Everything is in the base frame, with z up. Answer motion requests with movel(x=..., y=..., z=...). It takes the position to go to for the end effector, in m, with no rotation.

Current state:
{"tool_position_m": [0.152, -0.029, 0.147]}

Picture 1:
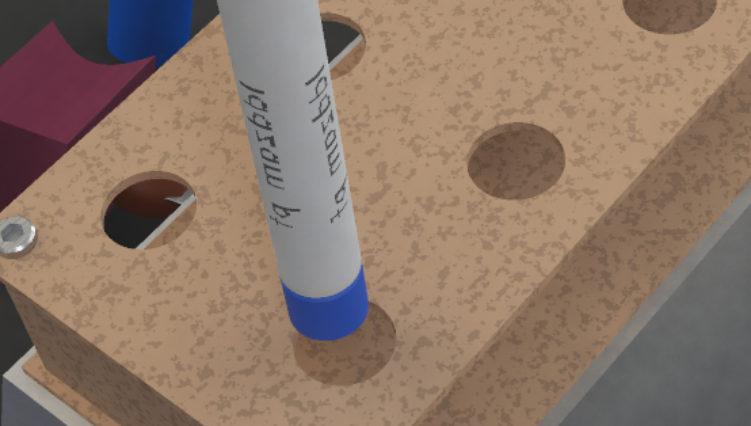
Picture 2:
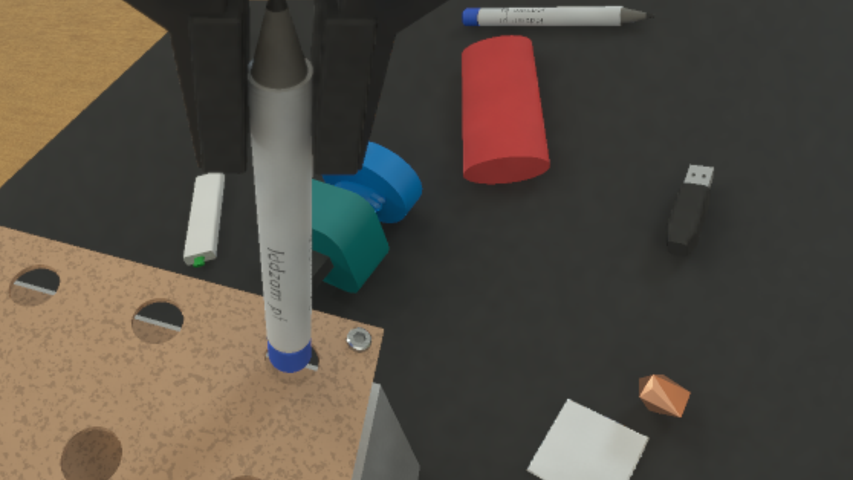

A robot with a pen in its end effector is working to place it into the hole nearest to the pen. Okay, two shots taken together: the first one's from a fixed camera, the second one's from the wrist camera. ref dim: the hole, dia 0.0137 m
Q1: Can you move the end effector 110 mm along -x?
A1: movel(x=0.042, y=-0.029, z=0.147)
